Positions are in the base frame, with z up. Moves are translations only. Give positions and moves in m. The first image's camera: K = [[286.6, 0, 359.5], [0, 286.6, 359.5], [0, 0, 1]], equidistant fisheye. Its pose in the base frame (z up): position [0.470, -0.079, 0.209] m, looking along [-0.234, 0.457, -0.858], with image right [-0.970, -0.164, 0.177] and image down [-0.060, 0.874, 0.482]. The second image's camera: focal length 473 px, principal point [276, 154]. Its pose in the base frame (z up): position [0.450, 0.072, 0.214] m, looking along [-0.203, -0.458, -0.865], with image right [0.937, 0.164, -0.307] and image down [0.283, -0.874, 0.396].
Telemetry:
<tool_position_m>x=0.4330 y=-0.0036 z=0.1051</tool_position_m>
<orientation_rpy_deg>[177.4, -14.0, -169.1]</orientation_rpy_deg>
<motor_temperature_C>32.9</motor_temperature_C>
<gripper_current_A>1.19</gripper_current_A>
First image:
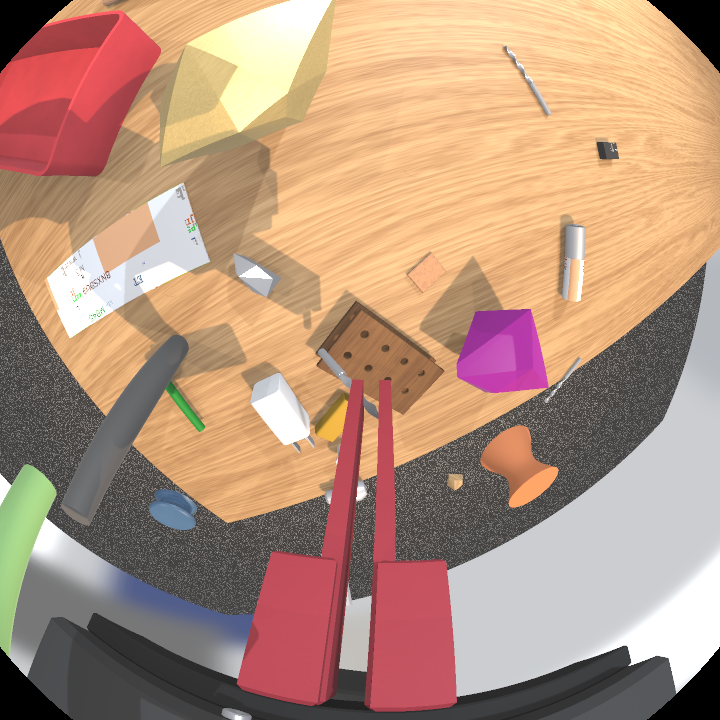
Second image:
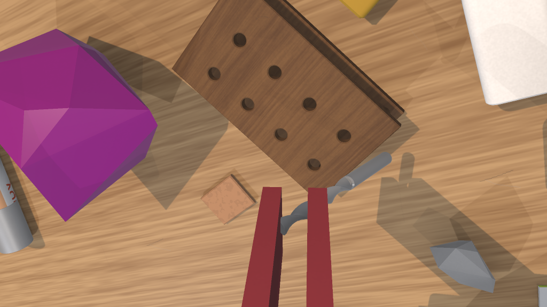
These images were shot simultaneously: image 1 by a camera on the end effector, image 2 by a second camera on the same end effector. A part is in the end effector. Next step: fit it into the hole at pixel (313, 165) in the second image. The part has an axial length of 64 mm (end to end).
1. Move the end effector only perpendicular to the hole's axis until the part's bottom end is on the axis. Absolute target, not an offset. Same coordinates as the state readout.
x=0.4076 y=-0.0161 z=0.1051

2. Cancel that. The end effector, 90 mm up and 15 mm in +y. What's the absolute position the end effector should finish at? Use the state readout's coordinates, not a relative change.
x=0.4330 y=0.0114 z=0.1951
